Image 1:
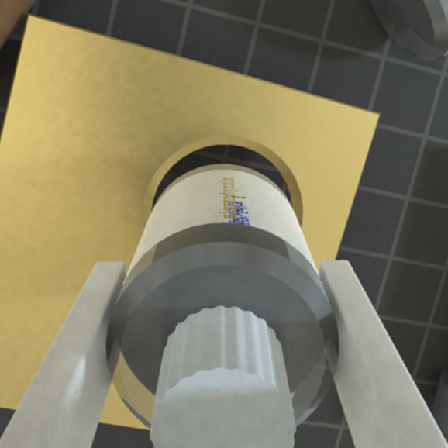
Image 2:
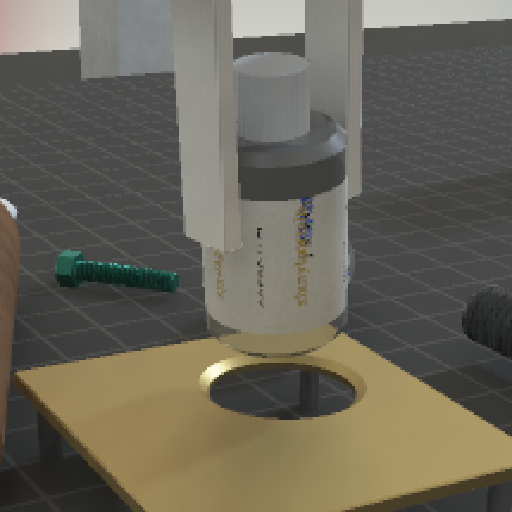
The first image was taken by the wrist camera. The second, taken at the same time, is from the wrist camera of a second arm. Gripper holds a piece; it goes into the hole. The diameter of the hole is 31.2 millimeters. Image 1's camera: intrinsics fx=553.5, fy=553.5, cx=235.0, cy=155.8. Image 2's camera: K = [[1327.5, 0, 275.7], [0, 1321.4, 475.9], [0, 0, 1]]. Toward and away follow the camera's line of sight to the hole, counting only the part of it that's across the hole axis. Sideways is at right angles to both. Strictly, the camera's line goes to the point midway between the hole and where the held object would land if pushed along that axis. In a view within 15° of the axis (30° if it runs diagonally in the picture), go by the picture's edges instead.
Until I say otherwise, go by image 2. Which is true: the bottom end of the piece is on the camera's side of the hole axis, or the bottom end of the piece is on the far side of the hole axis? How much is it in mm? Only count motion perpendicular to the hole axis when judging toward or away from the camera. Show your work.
Image 2: leading end at (276, 328), hole at (282, 384)
Image 1: leading end at (222, 233), hole at (224, 216)
Let g be the gap along the axis, d the offset away from image 2's camera, and s the offset to the right in image 2
s ≈ -1.6 mm
In image 2 it looks 11.4 mm out along the axis: 0.92 g + 0.4 d = 11.4
In image 1 it looks -1.6 mm across the axis (right is positive): 0.95 d + 0.32 s = -1.6
Solving: g = 12.9 mm, d = -1.1 mm
Final answer: Camera's side, 1.1 mm
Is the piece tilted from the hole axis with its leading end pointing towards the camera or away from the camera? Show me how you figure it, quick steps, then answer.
If it were straight, the piece would be seen about 69° from end-on
It's seen about 61° from end-on
Its rear end leans 69 - 61 = 8° towards the camera, so its leading end points away from the camera
Final answer: Away
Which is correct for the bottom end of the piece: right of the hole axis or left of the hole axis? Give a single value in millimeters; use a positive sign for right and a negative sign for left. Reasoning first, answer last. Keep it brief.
Leading end at (276, 328), hole at (282, 384)
Gap along the axis ≈ 12.9 mm
Pushed straight in, it lands at (274, 386)
Its miss has a component of 7.8 px left
Scale that way ≈ 4.78 px/mm
Offset = 7.8 / 4.78 = 1.6 mm
Final answer: -1.6
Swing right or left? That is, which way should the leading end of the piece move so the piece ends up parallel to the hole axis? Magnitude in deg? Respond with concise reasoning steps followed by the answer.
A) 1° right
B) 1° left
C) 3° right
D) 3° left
Leading end at (276, 328)
50 mm back along its center line: (270, 87)
If it were straight, that would be at (284, 77)
The difference has a component of 12.8 px left
At about 5.41 px/mm, that's 12.8 / 5.41 = 2.4 mm
Its rear end leans asin(2.4 / 50) = 3° that way, so its leading end points right
Final answer: D
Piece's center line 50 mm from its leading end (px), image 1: (223, 403)
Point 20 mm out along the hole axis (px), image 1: (238, 246)
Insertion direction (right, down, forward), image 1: [-0.15, -0.16, 0.98]
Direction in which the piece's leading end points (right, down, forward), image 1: [-0.02, -0.22, 0.97]
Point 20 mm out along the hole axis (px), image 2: (285, 293)
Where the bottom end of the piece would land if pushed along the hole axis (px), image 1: (215, 215)
